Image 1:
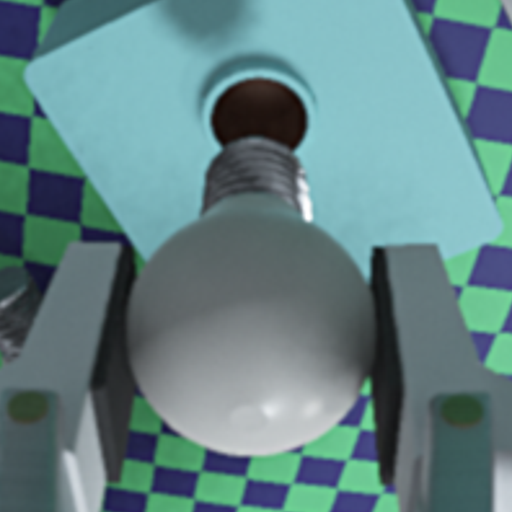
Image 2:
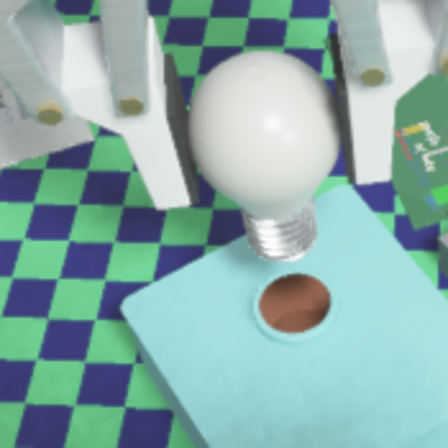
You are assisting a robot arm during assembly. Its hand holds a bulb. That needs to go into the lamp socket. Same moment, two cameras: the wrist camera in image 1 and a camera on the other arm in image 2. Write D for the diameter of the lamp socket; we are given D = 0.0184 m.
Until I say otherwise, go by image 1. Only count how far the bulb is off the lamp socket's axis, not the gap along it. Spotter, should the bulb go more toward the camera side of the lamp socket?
No
